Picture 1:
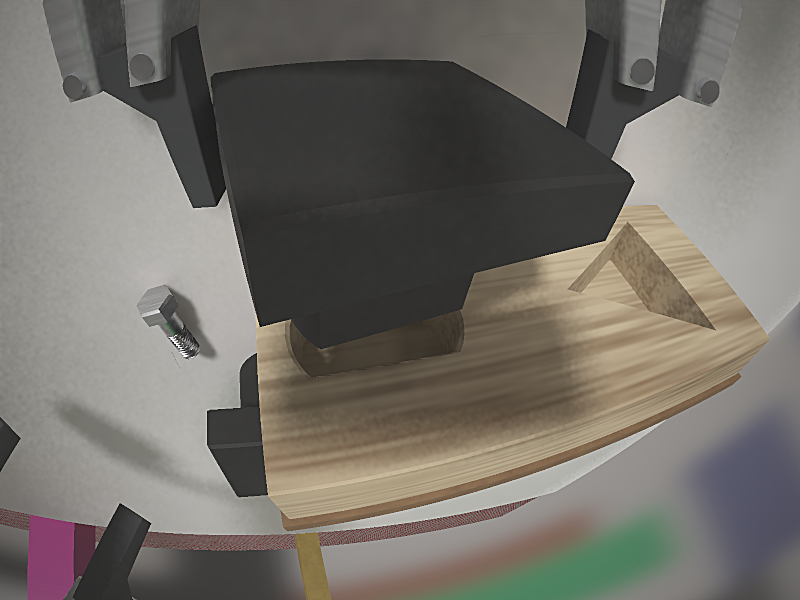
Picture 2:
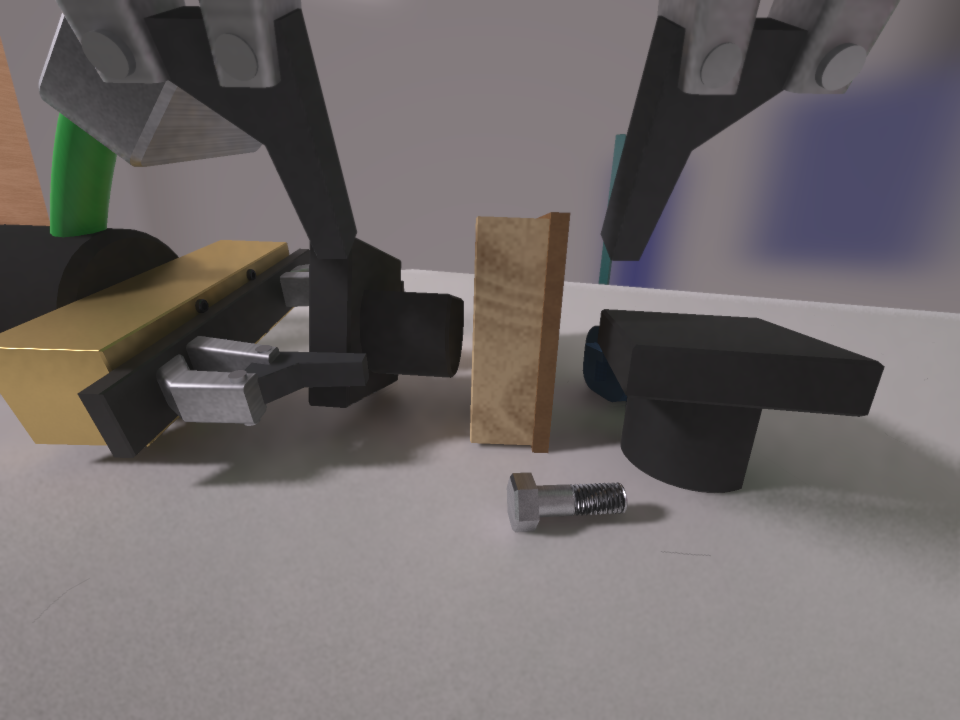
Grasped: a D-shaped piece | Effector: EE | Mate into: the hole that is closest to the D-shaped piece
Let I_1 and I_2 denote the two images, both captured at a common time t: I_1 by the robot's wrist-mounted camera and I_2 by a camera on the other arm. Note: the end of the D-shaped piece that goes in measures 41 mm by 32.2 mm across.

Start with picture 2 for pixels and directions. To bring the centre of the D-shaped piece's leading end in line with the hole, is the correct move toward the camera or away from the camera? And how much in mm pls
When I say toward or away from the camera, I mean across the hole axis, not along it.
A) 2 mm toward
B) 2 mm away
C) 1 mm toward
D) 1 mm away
C

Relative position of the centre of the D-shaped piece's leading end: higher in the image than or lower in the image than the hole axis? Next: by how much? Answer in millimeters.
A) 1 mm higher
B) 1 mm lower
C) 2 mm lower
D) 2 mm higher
C

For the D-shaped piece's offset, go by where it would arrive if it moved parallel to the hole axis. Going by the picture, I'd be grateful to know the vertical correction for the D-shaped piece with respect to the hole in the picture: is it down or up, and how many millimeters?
Up, 2 mm

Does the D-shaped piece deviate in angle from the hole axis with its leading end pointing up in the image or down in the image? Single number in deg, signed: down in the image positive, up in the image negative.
1

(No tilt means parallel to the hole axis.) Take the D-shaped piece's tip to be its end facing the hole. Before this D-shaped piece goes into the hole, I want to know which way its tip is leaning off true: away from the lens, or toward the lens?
Toward the lens

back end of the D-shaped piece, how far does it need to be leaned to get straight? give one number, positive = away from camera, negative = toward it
-4°

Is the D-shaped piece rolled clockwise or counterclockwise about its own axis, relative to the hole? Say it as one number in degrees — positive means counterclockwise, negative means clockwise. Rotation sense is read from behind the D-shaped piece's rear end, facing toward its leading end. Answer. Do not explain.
11
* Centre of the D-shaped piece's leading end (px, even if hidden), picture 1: [374, 294]
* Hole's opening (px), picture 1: [374, 321]
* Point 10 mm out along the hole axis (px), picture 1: [374, 293]
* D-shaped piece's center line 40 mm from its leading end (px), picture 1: [393, 132]
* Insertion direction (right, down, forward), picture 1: [-0.04, 0.67, 0.74]
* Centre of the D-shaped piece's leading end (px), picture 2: [457, 326]
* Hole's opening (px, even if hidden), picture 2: [475, 321]
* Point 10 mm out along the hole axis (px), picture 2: [450, 320]
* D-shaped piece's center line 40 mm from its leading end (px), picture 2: [359, 321]
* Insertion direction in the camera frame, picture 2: [1.00, 0.04, 0.00]
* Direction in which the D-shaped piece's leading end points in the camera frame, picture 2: [1.00, 0.06, -0.07]
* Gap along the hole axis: 7 mm
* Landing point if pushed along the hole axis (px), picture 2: [475, 326]
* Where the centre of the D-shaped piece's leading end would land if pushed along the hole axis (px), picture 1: [374, 314]
